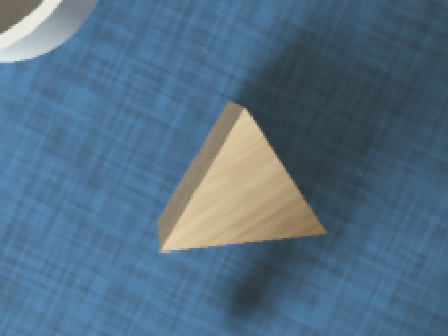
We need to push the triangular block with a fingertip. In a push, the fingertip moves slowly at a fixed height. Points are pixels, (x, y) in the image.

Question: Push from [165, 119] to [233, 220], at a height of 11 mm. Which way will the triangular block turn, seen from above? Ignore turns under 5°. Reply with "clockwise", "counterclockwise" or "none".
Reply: counterclockwise
